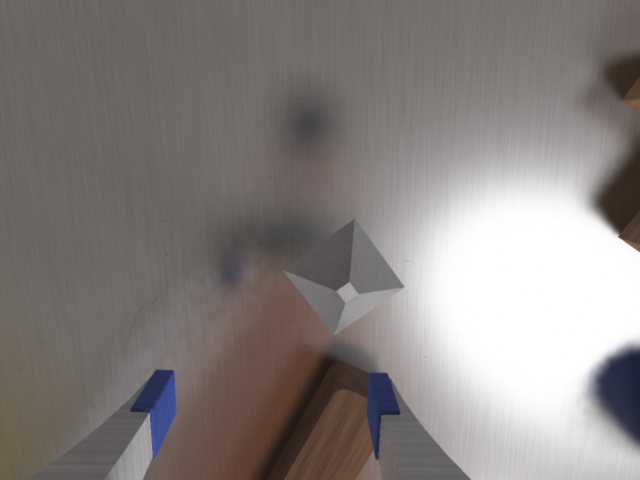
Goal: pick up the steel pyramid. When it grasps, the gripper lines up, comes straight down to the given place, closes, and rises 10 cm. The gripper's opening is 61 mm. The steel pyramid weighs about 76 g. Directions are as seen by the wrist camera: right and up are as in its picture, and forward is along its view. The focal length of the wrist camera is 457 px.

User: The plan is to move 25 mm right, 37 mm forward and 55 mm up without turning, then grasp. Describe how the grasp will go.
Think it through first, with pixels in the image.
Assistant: Open fingertips: [268, 222] and [420, 225]
Their height above the table: 8 mm
Way in: clear.
Between the pads: nothing. They close 3 mm short of it.
Answer: The fingers miss it, and close on air.

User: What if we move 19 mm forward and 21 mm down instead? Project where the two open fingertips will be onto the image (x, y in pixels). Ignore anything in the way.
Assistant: [192, 431] and [362, 433]

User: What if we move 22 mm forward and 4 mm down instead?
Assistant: [195, 382] and [361, 384]
